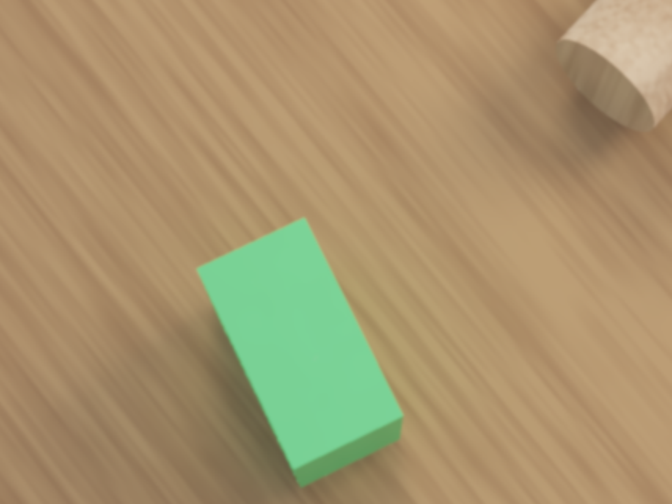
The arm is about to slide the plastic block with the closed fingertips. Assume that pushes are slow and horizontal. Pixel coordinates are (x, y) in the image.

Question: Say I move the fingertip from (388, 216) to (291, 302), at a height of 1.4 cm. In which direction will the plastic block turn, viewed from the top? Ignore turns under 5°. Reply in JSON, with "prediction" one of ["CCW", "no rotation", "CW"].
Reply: {"prediction": "CCW"}
